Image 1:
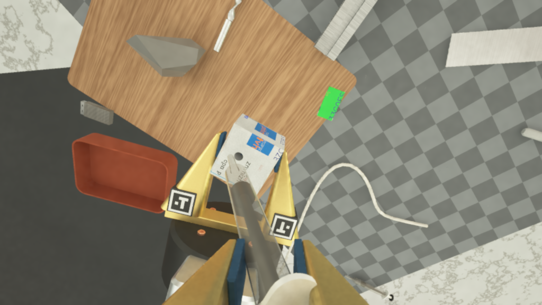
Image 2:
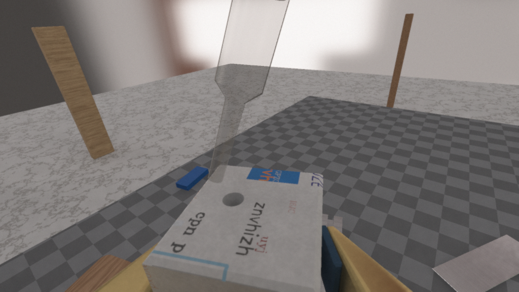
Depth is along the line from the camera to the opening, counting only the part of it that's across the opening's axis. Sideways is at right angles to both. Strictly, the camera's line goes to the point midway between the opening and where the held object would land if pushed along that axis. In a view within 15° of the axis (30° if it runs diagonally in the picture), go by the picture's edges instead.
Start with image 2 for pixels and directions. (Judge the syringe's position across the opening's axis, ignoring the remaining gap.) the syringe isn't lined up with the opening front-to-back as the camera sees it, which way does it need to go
forward, toward the camera
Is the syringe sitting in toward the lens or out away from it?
out
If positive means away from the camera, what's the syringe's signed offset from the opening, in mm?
+2 mm
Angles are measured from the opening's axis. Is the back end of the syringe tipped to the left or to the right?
right
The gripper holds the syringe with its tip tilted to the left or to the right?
The tip is tilted to the left.
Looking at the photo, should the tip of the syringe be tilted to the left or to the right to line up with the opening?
To the right.
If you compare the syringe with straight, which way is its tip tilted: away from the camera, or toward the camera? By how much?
Toward the camera, 2 degrees
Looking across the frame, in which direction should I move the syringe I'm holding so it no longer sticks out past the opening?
To the right.
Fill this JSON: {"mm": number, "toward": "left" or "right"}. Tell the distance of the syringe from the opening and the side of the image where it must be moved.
{"mm": 4, "toward": "right"}
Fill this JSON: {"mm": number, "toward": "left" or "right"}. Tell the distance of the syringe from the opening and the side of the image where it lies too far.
{"mm": 4, "toward": "left"}
